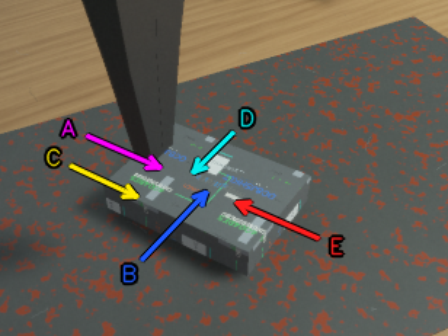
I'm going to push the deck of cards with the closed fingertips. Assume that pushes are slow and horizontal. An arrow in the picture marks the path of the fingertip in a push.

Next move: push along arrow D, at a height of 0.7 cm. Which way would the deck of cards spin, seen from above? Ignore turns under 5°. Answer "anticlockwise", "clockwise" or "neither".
anticlockwise
